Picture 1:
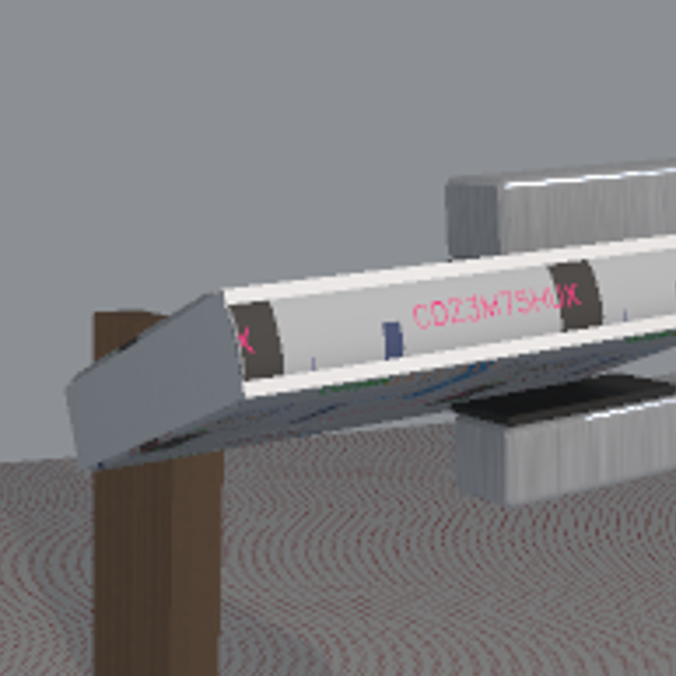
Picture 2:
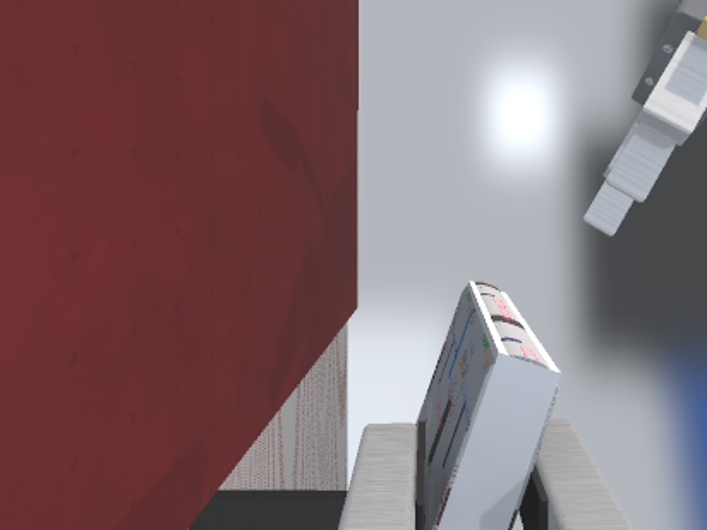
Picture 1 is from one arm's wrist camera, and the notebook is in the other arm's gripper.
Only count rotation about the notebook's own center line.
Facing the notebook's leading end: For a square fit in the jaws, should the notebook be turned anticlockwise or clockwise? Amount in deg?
clockwise, 19°
